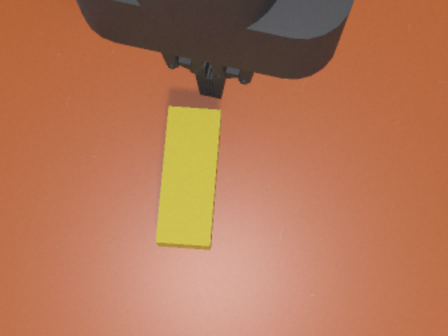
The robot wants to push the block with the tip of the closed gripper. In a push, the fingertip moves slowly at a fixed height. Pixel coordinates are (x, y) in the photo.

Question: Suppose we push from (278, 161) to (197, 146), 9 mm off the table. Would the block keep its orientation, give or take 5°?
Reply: No
